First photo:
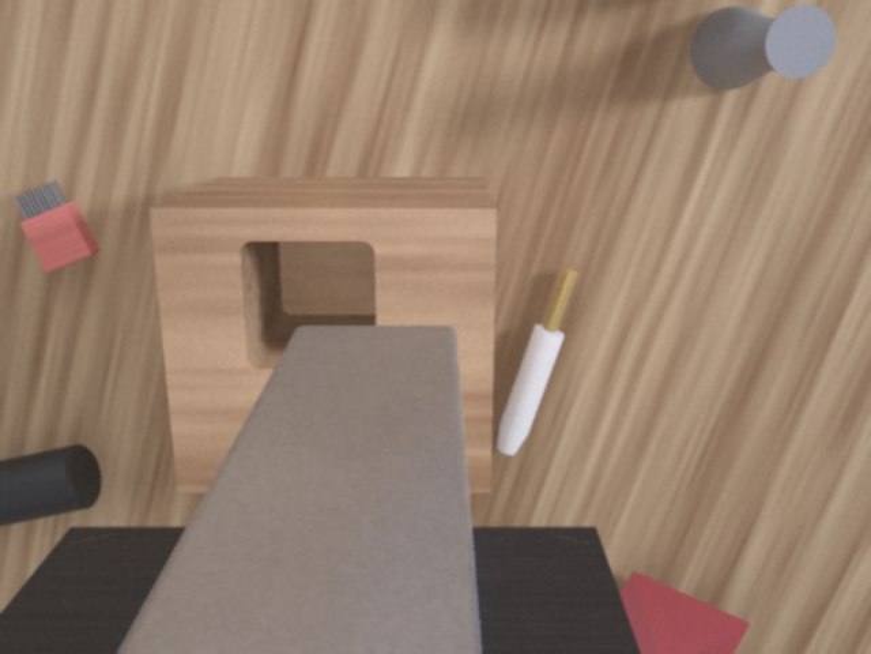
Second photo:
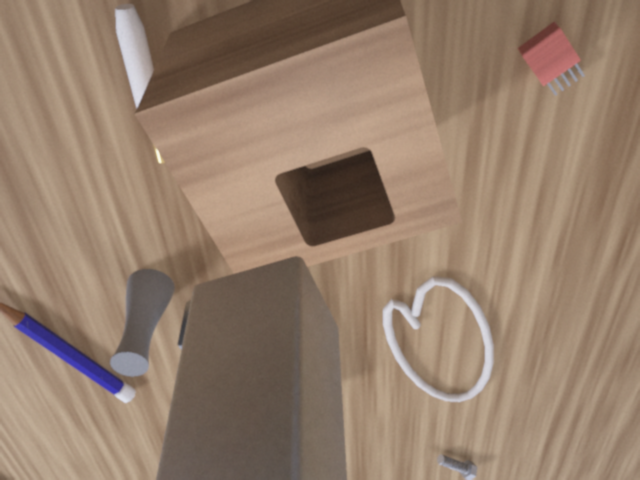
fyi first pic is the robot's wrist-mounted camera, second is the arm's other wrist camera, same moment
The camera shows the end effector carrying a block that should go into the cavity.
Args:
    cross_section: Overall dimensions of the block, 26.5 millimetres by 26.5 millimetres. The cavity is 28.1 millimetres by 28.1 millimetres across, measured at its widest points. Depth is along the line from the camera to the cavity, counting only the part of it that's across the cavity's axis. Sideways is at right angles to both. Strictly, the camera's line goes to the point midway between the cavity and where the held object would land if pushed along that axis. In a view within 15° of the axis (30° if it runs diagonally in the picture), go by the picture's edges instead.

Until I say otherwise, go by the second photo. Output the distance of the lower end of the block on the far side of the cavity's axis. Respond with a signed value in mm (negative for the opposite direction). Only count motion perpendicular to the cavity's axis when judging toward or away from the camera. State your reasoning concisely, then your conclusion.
The second photo: tip at (268, 309), cavity at (336, 199)
The first photo: tip at (376, 401), cavity at (309, 306)
Let g be the gap along the axis, d the offset away from the second photo's camera, and s the offset to the right in the second photo
s ≈ -17.7 mm
In the second photo it looks 24.3 mm out along the axis: 0.59 g + 0.8 d + 0.07 s = 24.3
In the first photo it looks 8.6 mm out along the axis: 0.3 g - 0.94 d + 0.15 s = 8.6
Solving: g = 41.5 mm, d = 1.3 mm
So: 1.3
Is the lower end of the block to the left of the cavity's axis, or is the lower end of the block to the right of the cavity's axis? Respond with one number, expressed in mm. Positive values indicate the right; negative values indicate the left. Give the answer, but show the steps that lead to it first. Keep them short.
Tip at (268, 309), cavity at (336, 199)
Gap along the axis ≈ 41.5 mm
Pushed straight in, it lands at (274, 203)
Its miss has a component of 62.0 px to the left
Scale that way ≈ 3.51 px/mm
Offset = 62.0 / 3.51 = 17.7 mm
So: -17.7
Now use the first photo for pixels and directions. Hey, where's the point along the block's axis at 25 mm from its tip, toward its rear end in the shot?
(364, 468)
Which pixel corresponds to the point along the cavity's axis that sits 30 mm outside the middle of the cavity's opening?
(285, 351)
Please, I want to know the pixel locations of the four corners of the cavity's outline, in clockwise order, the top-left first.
(239, 241), (374, 241), (377, 369), (248, 369)
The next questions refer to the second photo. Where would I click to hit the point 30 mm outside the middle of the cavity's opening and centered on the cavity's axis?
(341, 271)
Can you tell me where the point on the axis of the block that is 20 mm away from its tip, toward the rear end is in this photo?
(264, 378)
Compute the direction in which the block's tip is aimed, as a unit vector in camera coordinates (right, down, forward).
[-0.02, -0.64, 0.77]
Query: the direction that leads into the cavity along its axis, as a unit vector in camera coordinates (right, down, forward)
[-0.02, -0.64, 0.77]
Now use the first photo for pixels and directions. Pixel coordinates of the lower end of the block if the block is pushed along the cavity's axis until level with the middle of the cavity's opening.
(389, 329)
